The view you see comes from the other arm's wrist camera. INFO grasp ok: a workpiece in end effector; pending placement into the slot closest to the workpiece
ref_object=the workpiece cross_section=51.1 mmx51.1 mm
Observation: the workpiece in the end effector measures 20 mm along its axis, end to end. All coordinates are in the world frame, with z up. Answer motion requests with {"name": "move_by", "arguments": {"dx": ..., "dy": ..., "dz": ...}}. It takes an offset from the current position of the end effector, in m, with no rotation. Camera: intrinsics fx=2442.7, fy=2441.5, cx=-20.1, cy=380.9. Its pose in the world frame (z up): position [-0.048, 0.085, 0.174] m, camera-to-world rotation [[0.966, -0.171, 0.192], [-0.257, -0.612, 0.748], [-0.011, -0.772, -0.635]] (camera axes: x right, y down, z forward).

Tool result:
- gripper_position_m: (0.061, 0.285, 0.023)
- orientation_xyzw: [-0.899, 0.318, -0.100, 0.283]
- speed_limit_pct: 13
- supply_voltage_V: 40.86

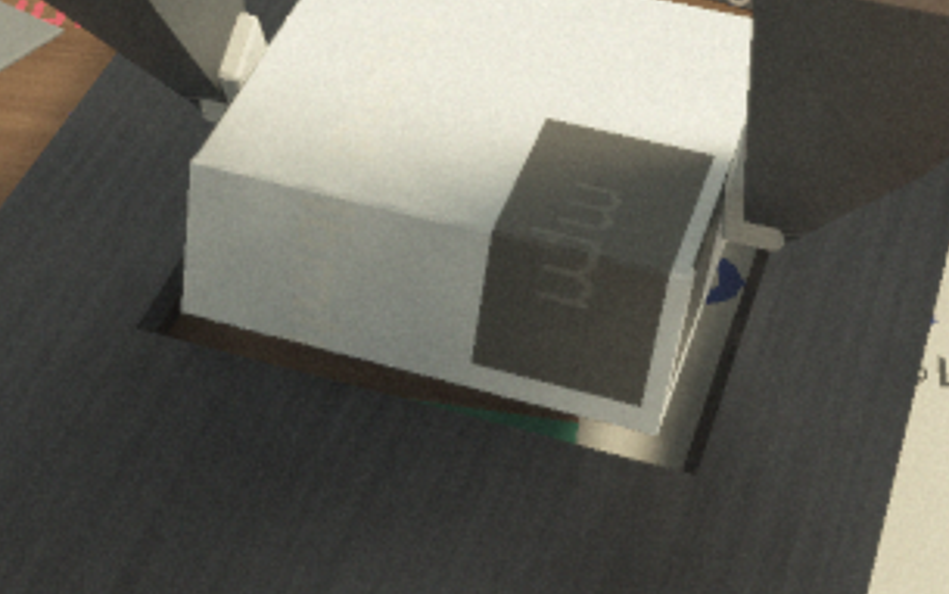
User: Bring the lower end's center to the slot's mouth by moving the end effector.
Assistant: {"name": "move_by", "arguments": {"dx": 0.002, "dy": 0.002, "dz": -0.002}}
